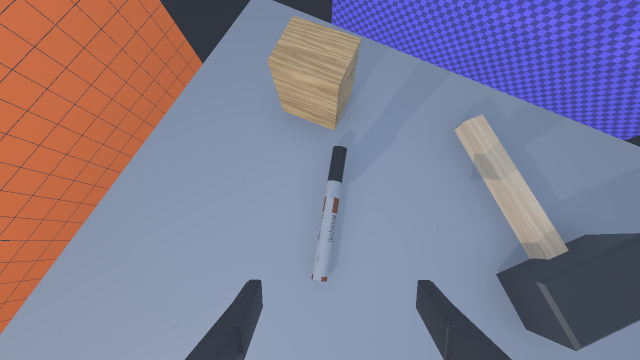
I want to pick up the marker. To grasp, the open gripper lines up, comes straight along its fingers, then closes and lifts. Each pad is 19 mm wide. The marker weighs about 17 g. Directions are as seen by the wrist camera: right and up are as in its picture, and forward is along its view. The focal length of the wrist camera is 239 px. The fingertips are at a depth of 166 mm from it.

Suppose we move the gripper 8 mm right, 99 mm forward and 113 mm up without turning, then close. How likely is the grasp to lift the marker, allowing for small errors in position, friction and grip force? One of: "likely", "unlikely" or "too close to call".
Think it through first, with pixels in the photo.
Open fingertips: [291, 150] and [387, 149]
Their height above the table: 13 mm
Way in: clear.
The fingers overlap it by 8 mm from their tips.
Width at the pads: 15 mm
Once gripped, the pads press on it about 15° from head-on.
Weight: about 17 g
Center of mass: [330, 209]
The pads can hold that.
Answer: likely

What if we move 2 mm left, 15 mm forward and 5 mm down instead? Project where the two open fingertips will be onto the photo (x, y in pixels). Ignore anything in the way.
[264, 291] and [405, 291]

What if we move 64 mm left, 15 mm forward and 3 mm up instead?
[183, 280] and [324, 280]

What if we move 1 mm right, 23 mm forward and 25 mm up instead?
[270, 249] and [406, 249]
